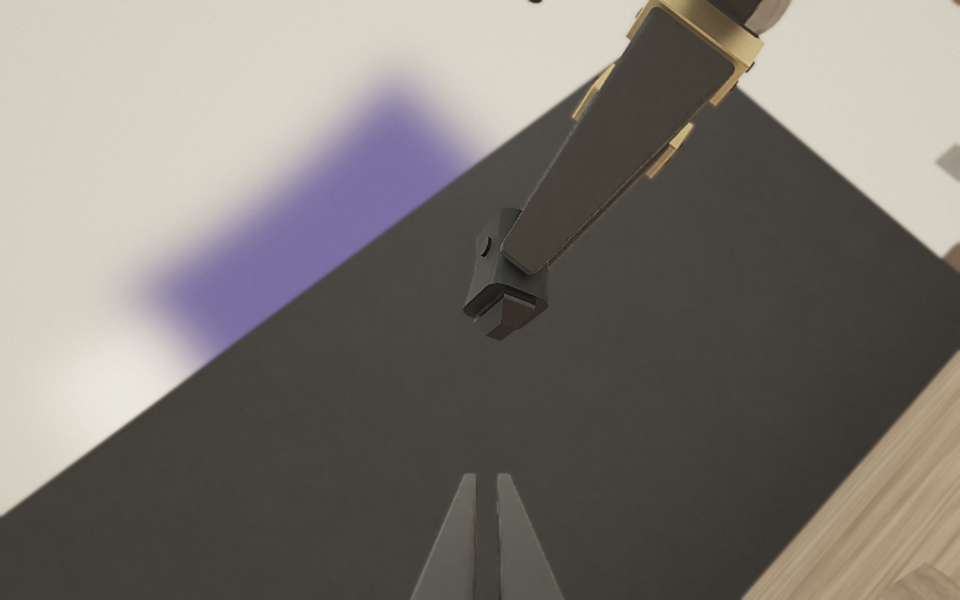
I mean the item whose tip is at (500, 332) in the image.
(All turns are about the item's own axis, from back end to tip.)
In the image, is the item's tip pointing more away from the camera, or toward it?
toward

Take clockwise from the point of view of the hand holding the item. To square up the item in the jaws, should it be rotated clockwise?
yes

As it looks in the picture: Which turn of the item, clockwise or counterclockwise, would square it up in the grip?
counterclockwise

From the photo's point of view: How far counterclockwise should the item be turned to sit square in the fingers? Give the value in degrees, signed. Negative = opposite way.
7.0
